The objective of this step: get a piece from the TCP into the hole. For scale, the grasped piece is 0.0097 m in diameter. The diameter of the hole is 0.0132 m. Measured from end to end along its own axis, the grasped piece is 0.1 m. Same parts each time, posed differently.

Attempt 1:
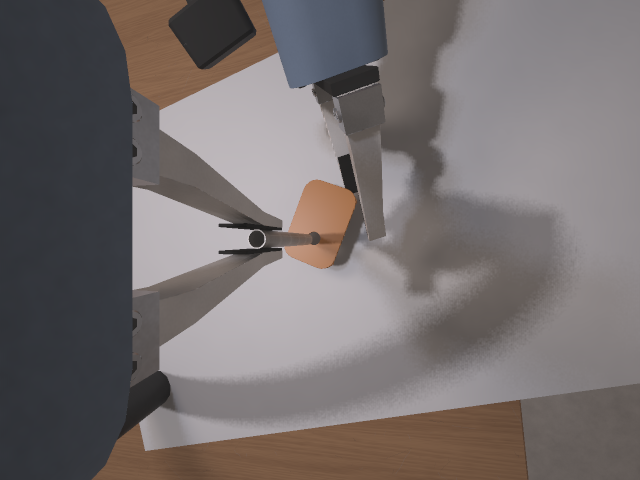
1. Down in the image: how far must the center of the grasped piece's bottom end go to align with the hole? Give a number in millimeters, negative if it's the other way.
-1

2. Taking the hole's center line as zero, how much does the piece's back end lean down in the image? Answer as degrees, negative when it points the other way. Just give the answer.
1

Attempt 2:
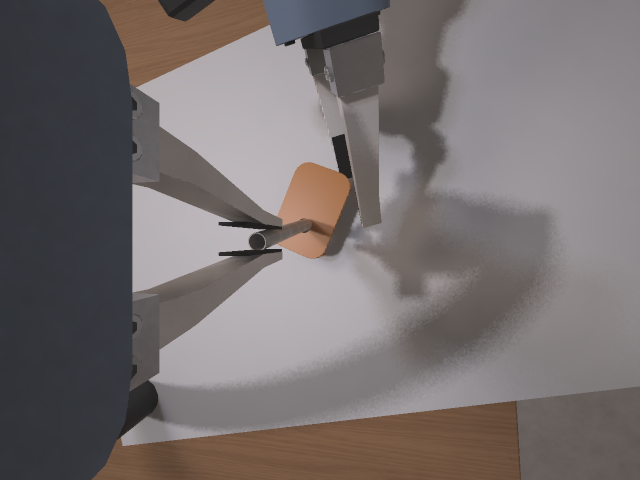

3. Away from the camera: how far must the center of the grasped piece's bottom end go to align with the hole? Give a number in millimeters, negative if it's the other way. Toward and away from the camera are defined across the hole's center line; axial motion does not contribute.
3

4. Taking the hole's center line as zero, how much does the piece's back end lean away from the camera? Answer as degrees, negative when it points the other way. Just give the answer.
-2

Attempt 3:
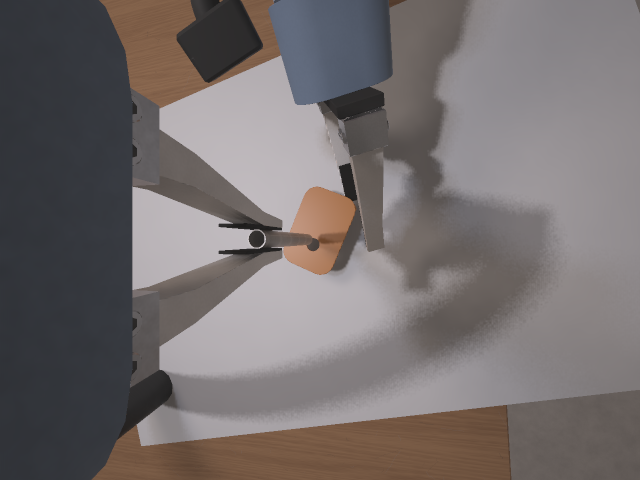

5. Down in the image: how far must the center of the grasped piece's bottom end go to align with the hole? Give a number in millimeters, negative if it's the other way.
5

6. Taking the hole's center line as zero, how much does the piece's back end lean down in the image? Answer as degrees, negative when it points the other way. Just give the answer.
0

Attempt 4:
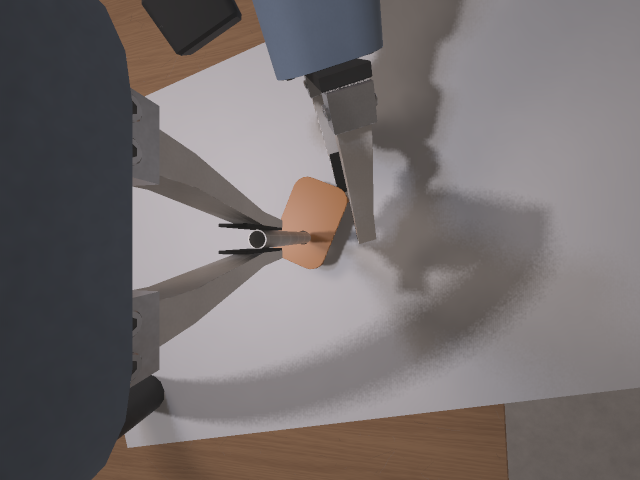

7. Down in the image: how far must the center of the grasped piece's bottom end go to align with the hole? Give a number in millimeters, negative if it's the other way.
0

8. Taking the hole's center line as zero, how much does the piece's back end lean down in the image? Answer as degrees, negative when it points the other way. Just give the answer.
1

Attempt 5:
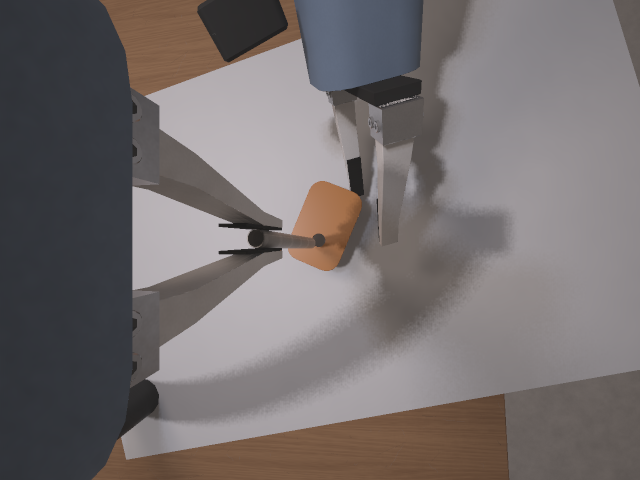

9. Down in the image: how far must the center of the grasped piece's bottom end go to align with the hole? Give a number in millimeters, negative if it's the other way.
-3

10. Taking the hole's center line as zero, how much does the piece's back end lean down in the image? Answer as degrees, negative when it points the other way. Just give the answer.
-2

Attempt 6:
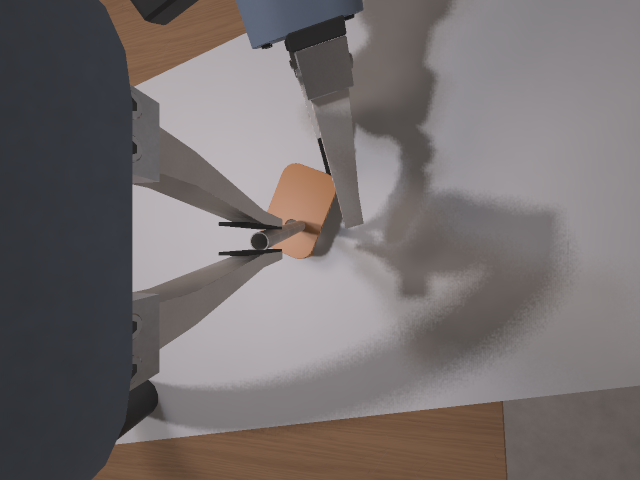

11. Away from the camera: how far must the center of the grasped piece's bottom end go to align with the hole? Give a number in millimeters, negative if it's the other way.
9

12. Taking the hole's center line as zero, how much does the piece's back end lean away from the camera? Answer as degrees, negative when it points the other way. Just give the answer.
-6

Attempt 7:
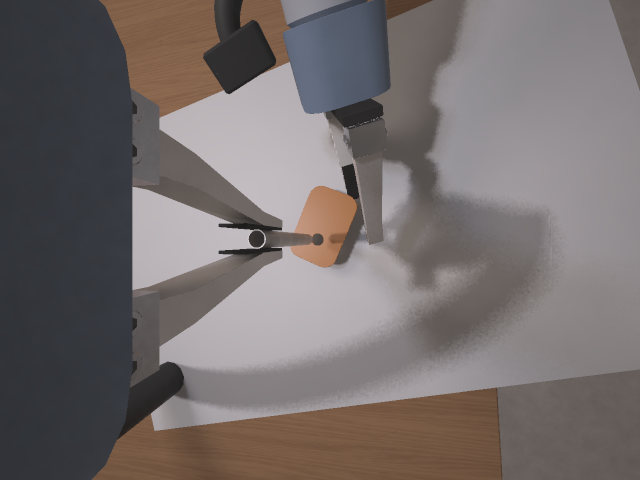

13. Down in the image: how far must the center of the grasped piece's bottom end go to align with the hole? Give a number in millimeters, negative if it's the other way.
0

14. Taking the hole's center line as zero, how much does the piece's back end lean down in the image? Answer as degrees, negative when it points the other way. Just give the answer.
0

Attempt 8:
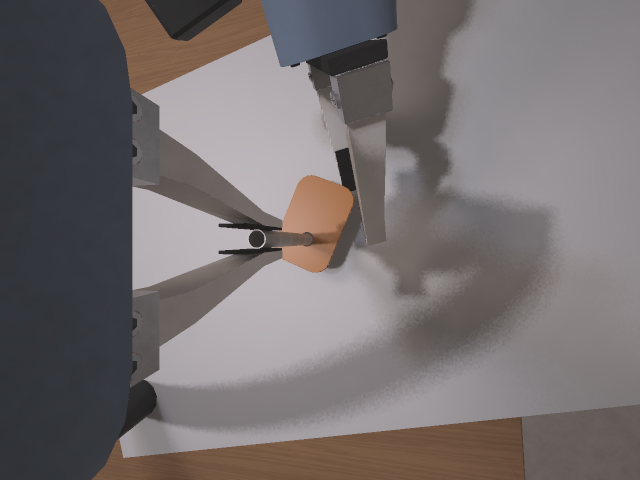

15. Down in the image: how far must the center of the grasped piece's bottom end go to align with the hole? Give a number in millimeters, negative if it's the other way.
0

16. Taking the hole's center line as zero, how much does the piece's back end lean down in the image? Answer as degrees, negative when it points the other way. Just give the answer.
0
